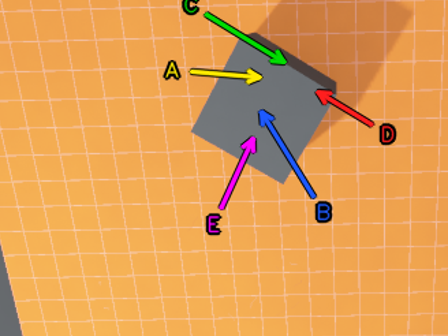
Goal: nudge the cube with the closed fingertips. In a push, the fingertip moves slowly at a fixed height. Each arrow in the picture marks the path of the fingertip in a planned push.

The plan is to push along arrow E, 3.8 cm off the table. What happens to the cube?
It slides along with almost no turn.

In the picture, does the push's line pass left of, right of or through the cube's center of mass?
Through it

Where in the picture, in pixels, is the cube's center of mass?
(268, 105)
